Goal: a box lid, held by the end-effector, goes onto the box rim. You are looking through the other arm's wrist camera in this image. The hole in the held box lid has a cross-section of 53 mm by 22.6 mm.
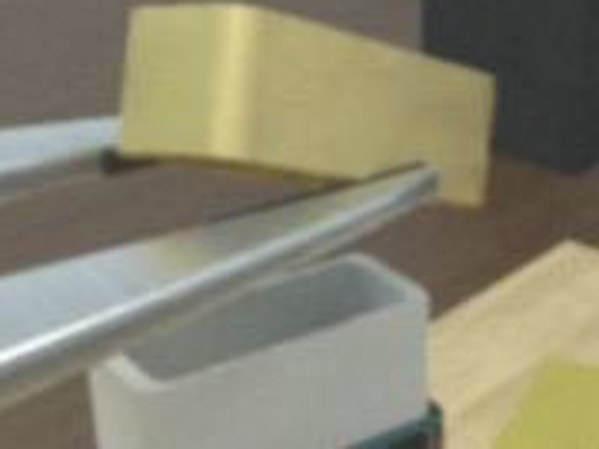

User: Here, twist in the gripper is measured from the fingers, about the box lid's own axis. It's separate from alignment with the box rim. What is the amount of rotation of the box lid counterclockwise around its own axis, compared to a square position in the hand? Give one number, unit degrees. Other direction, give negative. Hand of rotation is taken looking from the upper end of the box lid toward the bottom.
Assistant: 8
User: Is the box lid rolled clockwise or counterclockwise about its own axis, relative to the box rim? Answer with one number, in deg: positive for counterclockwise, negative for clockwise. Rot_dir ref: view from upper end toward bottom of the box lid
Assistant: 11
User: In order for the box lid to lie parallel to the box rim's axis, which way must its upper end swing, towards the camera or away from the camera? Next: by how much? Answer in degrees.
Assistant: Towards, 26°
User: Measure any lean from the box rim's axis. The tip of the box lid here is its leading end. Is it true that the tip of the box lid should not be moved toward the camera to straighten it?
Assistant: Yes
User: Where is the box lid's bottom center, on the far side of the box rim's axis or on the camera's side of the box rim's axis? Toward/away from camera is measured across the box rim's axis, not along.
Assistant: Far side
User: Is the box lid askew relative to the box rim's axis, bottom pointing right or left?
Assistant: Left
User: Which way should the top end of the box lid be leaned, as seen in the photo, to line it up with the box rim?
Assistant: Left
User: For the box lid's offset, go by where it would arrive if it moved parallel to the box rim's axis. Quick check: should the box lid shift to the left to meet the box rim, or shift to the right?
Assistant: It should shift to the left.
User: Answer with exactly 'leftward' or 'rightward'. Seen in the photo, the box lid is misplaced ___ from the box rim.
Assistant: rightward
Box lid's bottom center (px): [311, 181]
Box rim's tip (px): [262, 317]
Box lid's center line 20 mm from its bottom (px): [325, 48]
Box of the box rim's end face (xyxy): [77, 251, 434, 396]
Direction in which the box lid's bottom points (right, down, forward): [-0.10, 0.99, 0.02]
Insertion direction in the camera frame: [-0.03, 0.88, 0.48]
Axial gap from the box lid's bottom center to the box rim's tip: 21.7 mm
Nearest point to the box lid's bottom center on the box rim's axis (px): [253, 188]
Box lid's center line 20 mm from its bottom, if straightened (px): [305, 53]
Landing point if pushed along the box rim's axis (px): [317, 308]
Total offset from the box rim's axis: 8.9 mm
